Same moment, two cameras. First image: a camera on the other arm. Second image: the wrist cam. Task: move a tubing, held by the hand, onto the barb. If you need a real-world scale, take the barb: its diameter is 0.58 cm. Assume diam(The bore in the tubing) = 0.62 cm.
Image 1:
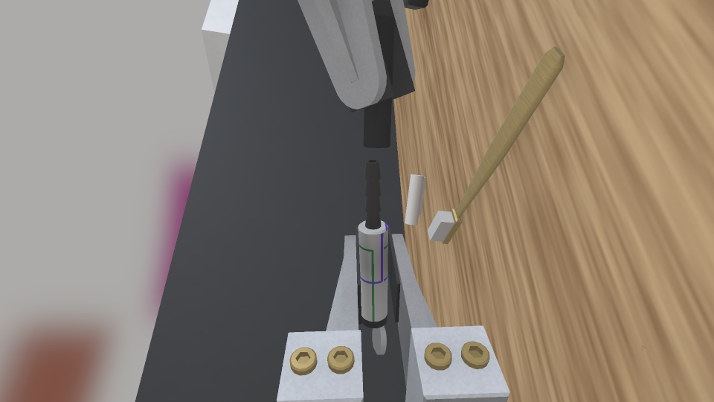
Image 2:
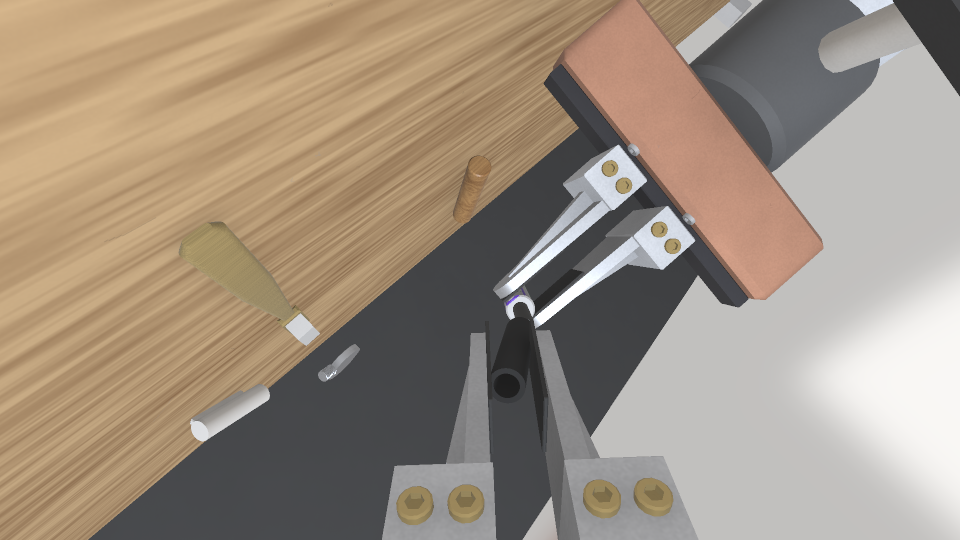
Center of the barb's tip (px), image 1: [372, 161]
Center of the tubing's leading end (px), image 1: [376, 146]
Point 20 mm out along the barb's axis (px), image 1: [372, 99]
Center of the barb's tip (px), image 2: [526, 326]
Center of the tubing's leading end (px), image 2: [520, 330]
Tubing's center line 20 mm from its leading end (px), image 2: [514, 355]
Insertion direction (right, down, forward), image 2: [0.00, -0.14, 0.99]
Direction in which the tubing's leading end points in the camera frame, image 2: [0.16, -0.22, 0.96]
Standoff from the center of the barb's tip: 4.4 mm
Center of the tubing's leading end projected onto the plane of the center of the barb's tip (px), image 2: [518, 326]
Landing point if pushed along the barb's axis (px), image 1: [376, 159]
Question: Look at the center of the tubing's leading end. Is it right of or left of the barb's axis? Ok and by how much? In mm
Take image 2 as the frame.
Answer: 2.4 mm left
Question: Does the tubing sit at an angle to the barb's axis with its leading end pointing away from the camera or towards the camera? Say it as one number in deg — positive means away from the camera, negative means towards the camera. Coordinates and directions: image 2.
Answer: -1
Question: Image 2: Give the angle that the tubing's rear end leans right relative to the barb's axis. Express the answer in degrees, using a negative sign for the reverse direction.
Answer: -10
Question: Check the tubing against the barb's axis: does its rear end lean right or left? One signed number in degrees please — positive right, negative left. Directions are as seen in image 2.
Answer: -10
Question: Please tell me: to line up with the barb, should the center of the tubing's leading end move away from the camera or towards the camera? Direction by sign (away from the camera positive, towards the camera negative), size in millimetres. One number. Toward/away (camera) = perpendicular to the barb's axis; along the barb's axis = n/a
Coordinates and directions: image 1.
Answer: -2.1
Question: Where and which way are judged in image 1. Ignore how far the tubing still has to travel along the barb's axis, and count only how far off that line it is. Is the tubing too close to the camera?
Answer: No.
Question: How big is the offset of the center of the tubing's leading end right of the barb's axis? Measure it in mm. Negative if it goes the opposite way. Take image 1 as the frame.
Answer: 1.4
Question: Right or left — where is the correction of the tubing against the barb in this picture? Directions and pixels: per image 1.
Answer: Left
